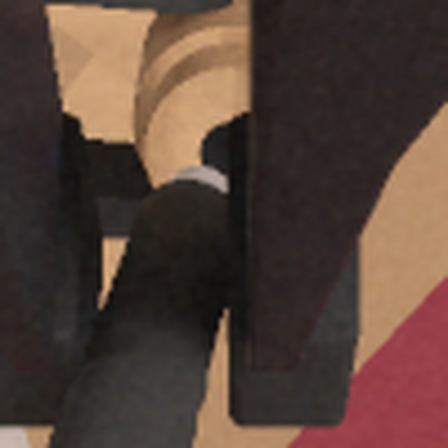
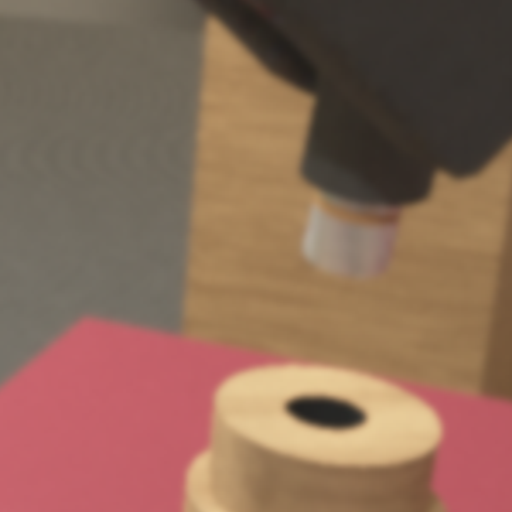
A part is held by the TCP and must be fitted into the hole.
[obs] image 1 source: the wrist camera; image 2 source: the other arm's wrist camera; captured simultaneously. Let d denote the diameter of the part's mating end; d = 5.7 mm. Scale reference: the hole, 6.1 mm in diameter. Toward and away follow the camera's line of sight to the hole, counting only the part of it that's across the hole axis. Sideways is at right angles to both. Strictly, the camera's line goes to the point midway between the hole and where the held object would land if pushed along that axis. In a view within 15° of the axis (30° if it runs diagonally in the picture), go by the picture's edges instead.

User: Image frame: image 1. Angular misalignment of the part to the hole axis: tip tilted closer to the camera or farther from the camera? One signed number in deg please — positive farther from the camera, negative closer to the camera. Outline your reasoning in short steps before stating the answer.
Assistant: If it were straight, the part would be seen about 23° from end-on
It's seen about 26° from end-on
Its tail end leans 26 - 23 = 3° farther from the camera, so its tip points closer to the camera
So: -3
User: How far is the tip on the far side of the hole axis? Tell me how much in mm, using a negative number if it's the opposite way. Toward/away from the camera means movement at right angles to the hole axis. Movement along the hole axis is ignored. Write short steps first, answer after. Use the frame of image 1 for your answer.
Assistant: Image 1: tip at (200, 195), hole at (233, 152)
Image 2: tip at (345, 259), hole at (325, 412)
Let g be the gap along the axis, d the offset away from image 1's camera, and s the offset to the right in image 1
s ≈ -2.7 mm
In image 1 it looks 3.6 mm out along the axis: 0.37 g + 0.93 d + 0.02 s = 3.6
In image 2 it looks 10.8 mm out along the axis: 0.9 g + 0.2 d + 0.39 s = 10.8
Solving: g = 13.5 mm, d = -1.4 mm
So: -1.4
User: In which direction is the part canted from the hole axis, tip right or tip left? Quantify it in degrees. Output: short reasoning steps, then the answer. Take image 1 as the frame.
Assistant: Tip at (200, 195)
30 mm back along its center line: (142, 379)
If it were straight, that would be at (190, 368)
The difference has a component of 48.5 px left
At about 14.56 px/mm, that's 48.5 / 14.56 = 3.3 mm
Its tail end leans asin(3.3 / 30) = 6° that way, so its tip points right
So: right, 6°
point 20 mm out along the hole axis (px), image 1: (231, 245)
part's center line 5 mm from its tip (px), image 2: (360, 194)
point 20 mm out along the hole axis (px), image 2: (360, 158)
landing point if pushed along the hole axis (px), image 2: (322, 430)
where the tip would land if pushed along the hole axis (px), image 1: (203, 136)
